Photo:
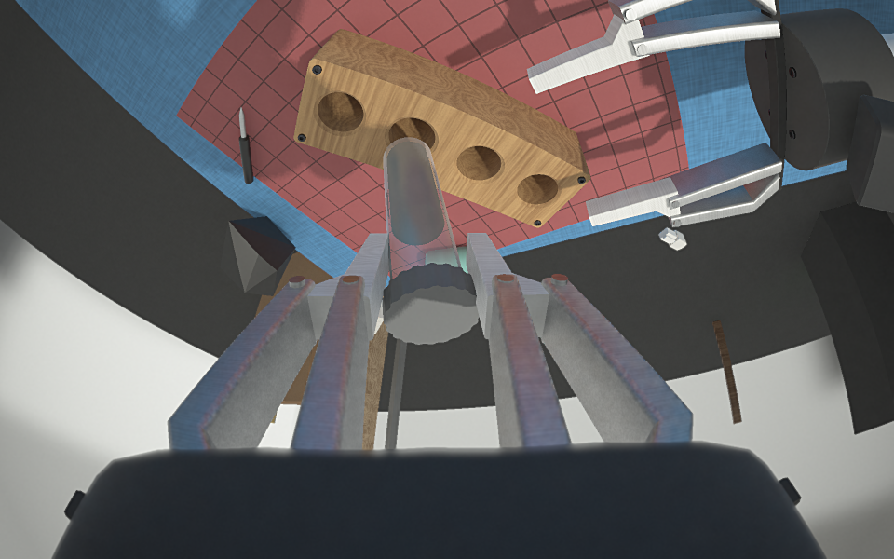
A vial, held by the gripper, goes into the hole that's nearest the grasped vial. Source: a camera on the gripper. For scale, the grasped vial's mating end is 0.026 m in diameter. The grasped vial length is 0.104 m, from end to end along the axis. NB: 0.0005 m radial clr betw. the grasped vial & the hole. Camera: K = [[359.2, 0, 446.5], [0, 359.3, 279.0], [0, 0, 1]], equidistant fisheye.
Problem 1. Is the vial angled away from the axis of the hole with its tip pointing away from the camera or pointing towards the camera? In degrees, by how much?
Away, 12°
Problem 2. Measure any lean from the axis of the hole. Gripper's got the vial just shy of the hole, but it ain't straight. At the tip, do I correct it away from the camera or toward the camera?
Toward
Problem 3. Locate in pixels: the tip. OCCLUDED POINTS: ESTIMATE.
(407, 158)
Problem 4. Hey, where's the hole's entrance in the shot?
(411, 139)
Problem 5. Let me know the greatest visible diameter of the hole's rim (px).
47 px
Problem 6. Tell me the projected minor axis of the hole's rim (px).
37 px
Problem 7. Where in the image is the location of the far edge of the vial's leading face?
(404, 176)
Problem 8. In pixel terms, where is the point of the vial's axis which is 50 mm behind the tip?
(416, 214)
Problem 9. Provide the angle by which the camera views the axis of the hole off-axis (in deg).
36°
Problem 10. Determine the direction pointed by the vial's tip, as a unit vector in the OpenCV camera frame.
[-0.16, -0.74, 0.65]
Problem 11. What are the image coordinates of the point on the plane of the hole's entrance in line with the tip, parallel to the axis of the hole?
(411, 139)
